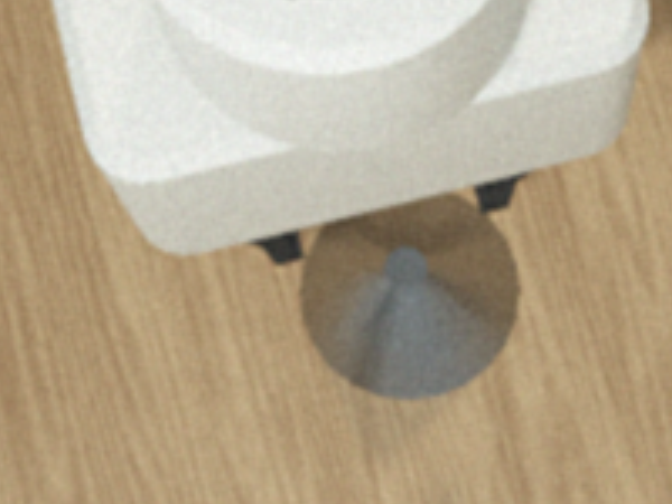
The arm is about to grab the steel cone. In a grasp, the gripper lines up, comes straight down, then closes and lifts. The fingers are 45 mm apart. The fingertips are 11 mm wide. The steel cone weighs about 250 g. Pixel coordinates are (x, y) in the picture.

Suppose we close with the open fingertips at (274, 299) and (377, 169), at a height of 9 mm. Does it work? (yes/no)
no
